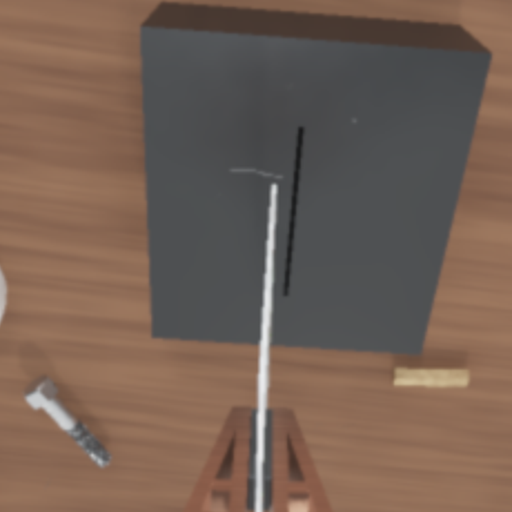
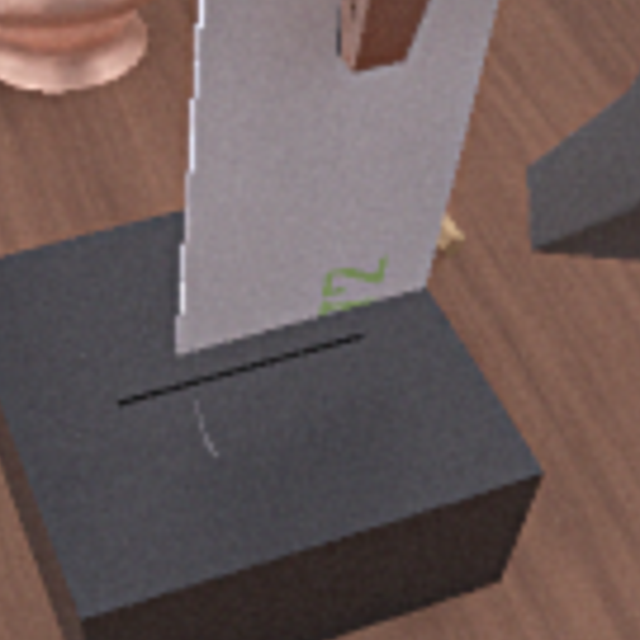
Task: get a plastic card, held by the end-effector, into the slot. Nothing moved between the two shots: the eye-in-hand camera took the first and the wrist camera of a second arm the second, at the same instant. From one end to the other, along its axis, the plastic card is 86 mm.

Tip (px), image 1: [271, 272]
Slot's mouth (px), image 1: [292, 218]
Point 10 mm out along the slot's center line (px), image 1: [293, 231]
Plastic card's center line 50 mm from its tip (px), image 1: [265, 373]
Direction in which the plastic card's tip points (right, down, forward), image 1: [0.03, -0.63, 0.78]
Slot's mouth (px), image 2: [243, 368]
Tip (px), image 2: [305, 318]
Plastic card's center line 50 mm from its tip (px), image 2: [338, 124]
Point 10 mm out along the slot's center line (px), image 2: [246, 337]
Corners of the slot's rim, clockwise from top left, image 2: [120, 400], [358, 334], [361, 339], [123, 405]
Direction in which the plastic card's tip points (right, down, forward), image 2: [-0.03, 0.54, 0.84]
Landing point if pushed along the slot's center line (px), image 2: [298, 377]
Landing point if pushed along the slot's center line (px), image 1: [271, 245]
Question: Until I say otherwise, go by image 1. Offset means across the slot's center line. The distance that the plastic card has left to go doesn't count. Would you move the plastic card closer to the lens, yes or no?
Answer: Yes
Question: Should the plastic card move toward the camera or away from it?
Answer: toward
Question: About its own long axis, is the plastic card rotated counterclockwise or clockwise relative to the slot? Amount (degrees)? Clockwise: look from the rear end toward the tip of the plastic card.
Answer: Counterclockwise, 2 degrees
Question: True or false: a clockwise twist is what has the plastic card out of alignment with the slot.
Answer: False
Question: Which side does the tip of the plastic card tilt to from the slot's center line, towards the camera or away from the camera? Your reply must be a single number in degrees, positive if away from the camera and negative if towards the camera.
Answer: -2
